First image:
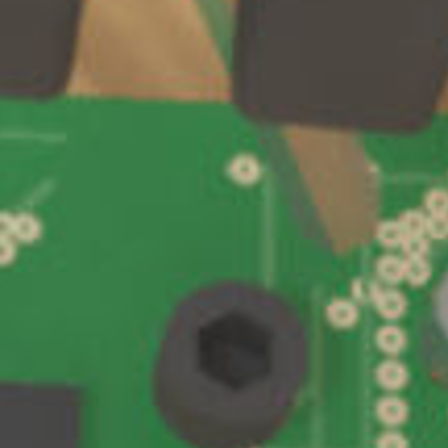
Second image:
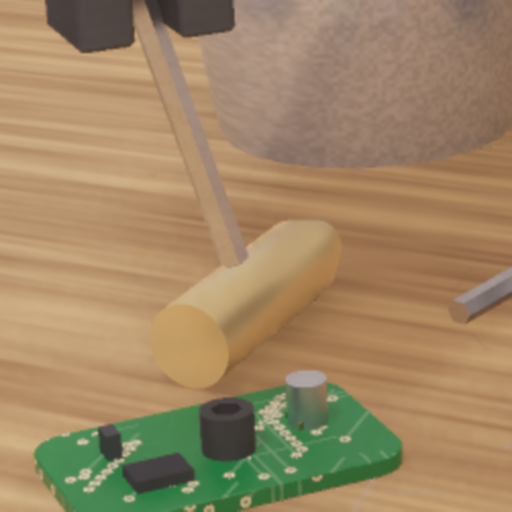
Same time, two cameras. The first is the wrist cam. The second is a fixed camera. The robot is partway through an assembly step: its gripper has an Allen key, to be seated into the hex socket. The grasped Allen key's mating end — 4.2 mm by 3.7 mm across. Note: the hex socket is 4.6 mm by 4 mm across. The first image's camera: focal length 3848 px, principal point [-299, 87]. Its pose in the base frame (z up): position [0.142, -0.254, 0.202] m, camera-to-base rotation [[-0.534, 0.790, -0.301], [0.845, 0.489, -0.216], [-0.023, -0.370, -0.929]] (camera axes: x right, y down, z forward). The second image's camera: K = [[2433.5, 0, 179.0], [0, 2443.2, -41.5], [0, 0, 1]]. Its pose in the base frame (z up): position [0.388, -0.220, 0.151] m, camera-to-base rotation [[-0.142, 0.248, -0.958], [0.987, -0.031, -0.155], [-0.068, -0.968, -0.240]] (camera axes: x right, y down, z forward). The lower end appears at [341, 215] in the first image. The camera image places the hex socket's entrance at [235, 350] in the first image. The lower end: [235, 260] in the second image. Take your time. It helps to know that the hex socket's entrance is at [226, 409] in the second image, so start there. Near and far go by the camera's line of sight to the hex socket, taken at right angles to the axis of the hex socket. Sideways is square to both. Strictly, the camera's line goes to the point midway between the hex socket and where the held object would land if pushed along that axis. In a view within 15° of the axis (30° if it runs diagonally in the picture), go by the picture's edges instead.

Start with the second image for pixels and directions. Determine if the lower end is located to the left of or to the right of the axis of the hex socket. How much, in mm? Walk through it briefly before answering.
Lower end at [235, 260], hex socket at [226, 409]
Gap along the axis ≈ 21.5 mm
Pushed straight in, it lands at [244, 405]
Its miss has a component of 18.5 px right
Scale that way ≈ 7.16 px/mm
Offset = 18.5 / 7.16 = 2.6 mm
Answer: 2.6 mm right

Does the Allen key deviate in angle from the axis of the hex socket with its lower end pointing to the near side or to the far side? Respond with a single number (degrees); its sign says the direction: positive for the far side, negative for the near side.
5

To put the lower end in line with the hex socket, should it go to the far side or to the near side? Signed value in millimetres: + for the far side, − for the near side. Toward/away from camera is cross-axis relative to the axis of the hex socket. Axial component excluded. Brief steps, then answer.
The second image: lower end at [235, 260], hex socket at [226, 409]
The first image: lower end at [341, 215], hex socket at [235, 350]
Let g be the gap along the axis, d the offset away from the second image's camera, and s the offset to the right in the second image
s ≈ 2.6 mm
In the second image it looks 19.9 mm out along the axis: 0.91 g + 0.41 d = 19.9
In the first image it looks 7.6 mm out along the axis: 0.32 g + 0.94 d - 0.05 s = 7.6
Solving: g = 21.5 mm, d = 0.9 mm
Answer: -0.9
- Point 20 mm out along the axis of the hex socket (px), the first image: [280, 220]
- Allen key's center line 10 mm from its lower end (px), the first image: [308, 138]
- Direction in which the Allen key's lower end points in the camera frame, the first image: [0.29, 0.37, 0.88]
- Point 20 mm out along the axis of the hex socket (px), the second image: [217, 274]
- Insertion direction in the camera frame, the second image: [0.07, 0.97, 0.24]
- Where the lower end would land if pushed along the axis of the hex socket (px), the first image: [287, 356]
